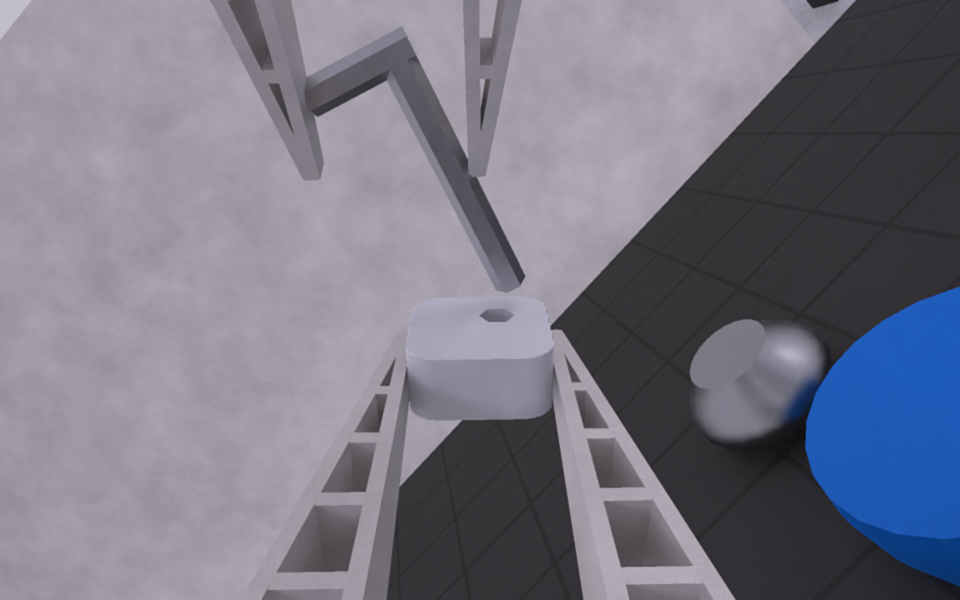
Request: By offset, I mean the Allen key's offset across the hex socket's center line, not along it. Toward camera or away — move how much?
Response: 6.1 mm toward the camera.
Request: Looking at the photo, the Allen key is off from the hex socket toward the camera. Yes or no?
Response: No
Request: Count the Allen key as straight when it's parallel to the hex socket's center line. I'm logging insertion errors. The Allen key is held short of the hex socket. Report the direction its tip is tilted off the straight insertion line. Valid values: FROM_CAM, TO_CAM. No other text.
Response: FROM_CAM
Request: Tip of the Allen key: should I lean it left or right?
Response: Left.
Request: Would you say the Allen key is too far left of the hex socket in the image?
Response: No
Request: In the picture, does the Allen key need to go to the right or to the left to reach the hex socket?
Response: It needs to go to the left.
